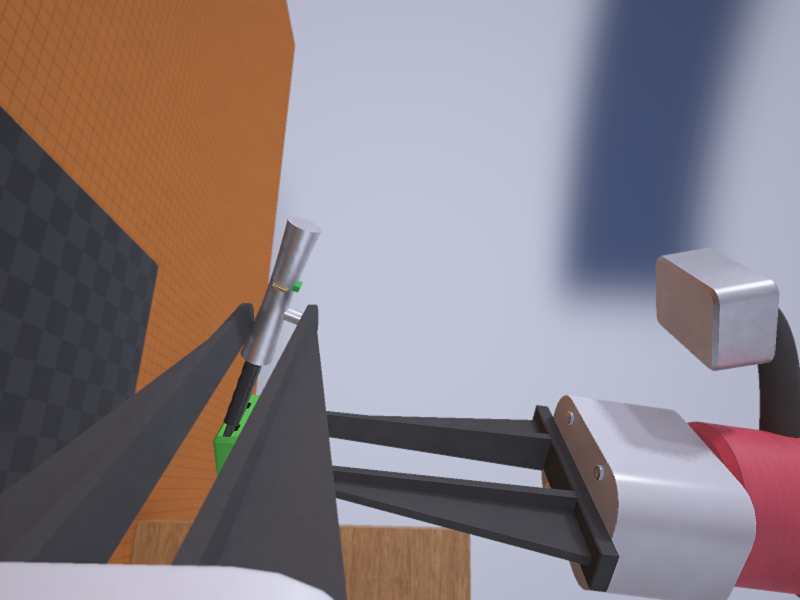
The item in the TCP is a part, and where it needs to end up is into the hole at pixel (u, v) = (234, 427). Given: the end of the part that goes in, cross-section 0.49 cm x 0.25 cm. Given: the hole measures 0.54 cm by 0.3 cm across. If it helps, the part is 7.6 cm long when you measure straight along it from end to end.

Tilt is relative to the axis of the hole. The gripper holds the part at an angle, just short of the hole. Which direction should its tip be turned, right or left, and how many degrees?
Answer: Right, 20 degrees

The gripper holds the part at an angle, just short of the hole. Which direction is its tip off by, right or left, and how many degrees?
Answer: Left, 20 degrees

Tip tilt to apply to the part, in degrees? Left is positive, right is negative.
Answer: -20°

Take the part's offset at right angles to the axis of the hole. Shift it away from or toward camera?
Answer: Away

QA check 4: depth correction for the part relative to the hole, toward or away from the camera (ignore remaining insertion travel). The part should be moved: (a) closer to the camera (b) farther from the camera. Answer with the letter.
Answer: b

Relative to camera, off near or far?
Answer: Near

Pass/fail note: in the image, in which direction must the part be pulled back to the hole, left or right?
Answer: Right

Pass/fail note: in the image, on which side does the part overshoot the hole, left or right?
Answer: Left

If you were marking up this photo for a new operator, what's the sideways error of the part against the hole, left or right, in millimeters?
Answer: Left, 2.2 mm

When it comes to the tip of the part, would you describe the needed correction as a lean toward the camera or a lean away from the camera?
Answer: Toward

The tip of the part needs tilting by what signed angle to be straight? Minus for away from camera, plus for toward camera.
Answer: +9°
